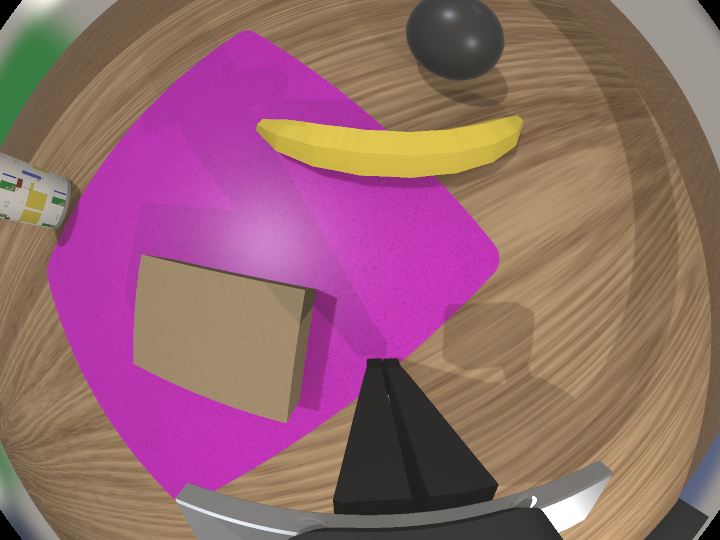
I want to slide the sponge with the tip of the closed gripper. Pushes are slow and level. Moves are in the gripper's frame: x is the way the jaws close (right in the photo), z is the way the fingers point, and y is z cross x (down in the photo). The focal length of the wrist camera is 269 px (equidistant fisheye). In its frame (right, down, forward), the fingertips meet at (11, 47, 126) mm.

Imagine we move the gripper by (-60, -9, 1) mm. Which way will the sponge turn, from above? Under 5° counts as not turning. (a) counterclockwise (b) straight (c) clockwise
b

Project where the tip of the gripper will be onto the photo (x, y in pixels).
(263, 342)

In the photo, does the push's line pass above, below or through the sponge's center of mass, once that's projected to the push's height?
Through it
